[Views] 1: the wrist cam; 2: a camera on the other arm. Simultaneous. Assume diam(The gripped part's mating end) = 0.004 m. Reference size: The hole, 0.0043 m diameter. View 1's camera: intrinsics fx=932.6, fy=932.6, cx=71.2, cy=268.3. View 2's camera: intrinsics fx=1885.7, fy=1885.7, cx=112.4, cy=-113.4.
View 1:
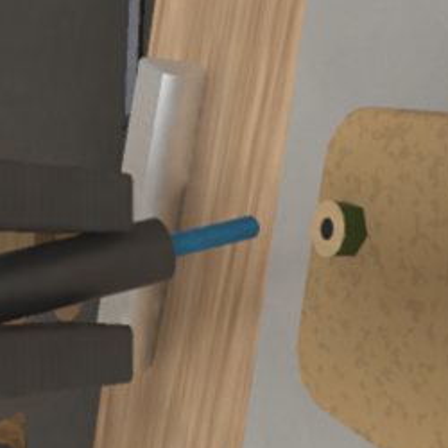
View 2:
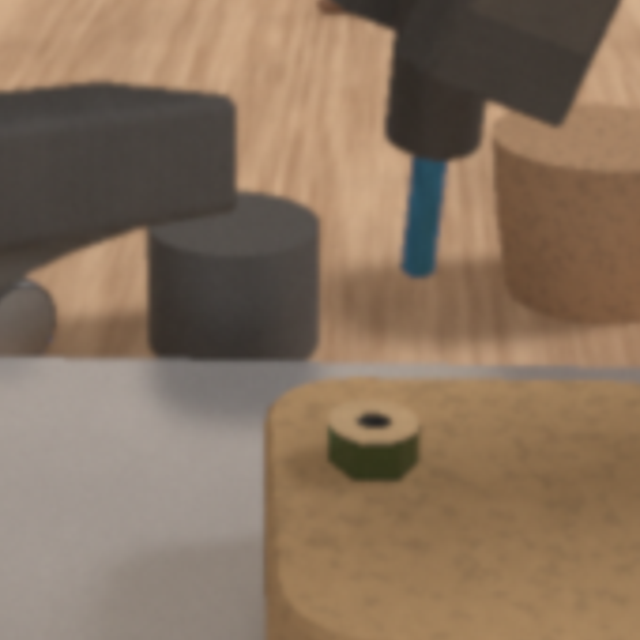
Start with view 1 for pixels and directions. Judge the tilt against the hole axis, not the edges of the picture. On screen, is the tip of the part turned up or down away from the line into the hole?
up
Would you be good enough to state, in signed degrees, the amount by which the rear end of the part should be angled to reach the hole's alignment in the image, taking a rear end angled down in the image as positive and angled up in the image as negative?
-13°
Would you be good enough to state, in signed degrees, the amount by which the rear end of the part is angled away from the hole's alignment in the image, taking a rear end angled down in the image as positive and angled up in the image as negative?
+13°
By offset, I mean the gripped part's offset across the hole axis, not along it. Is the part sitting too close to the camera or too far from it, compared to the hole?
Too close
